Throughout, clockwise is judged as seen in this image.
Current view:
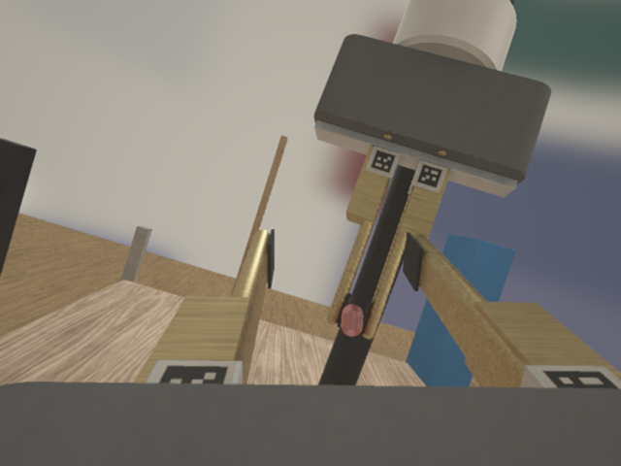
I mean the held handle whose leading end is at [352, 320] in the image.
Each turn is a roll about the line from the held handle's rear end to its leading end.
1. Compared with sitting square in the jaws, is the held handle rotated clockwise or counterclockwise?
Counterclockwise
